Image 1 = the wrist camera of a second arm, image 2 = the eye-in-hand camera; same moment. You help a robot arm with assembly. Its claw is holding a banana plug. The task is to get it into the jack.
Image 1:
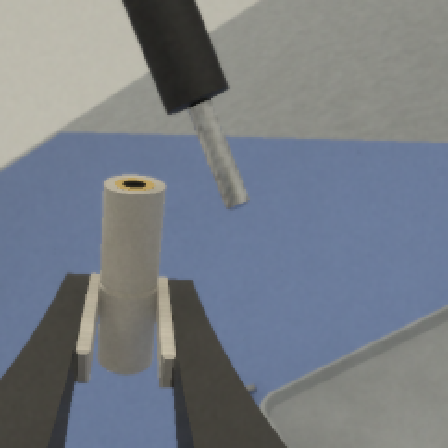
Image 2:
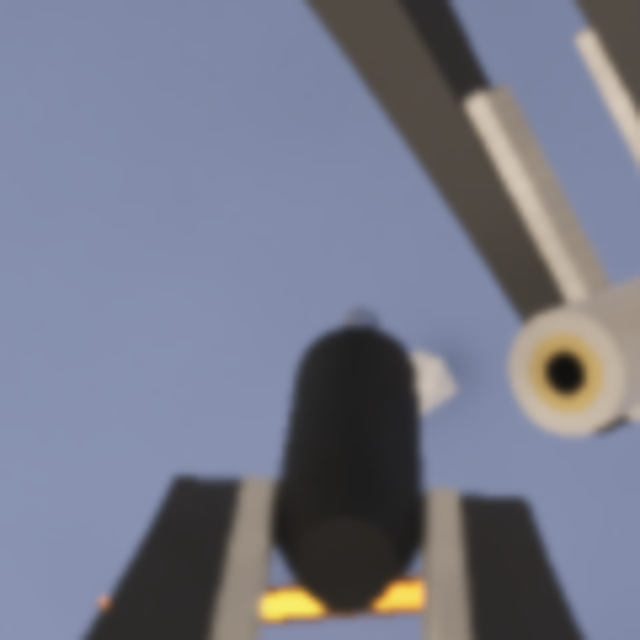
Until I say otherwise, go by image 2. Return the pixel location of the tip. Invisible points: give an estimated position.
x=360, y=326
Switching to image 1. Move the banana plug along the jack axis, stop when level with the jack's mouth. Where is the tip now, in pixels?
x=238, y=212
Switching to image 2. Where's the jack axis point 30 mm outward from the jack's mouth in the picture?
x=383, y=455
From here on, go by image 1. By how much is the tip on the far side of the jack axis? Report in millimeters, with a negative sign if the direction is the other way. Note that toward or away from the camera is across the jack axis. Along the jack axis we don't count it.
-10.5
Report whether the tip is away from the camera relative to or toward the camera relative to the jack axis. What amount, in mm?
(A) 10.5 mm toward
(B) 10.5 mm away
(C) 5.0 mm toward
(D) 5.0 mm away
A
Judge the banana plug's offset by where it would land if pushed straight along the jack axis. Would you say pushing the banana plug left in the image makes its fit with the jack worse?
No
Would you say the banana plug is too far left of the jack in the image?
No
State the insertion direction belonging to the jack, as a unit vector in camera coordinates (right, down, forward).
[-0.03, 0.90, 0.44]
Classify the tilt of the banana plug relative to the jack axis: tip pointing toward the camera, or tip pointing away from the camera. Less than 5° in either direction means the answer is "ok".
toward
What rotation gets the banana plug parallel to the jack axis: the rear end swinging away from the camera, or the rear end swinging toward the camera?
toward
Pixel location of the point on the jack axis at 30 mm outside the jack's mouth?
x=144, y=1
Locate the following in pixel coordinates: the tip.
x=239, y=207
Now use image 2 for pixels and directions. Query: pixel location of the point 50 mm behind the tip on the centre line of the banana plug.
x=348, y=524
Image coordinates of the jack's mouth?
x=565, y=373
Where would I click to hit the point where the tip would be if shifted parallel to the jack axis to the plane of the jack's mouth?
x=365, y=325
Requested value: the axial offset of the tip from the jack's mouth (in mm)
0.9 mm
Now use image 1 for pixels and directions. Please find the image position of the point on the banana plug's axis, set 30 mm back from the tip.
x=169, y=28
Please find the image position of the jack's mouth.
x=134, y=184
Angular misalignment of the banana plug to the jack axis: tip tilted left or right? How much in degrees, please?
right, 26.7°
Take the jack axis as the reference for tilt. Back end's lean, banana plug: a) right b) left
b
